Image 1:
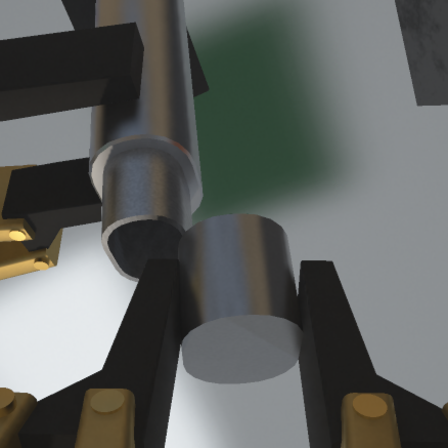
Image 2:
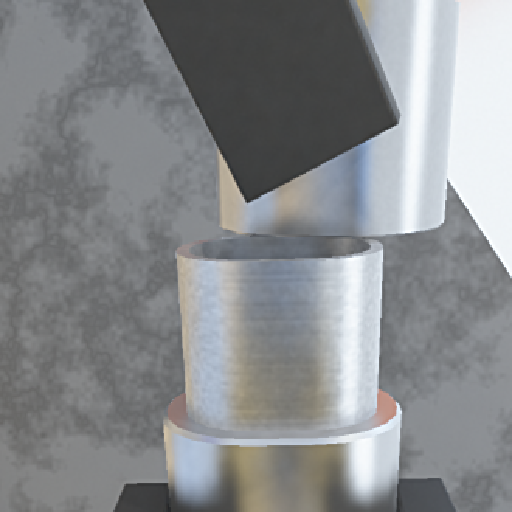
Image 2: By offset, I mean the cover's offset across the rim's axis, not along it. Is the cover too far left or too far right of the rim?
right

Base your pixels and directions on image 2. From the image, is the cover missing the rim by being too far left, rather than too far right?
No

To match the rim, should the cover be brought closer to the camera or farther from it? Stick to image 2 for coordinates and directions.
Closer
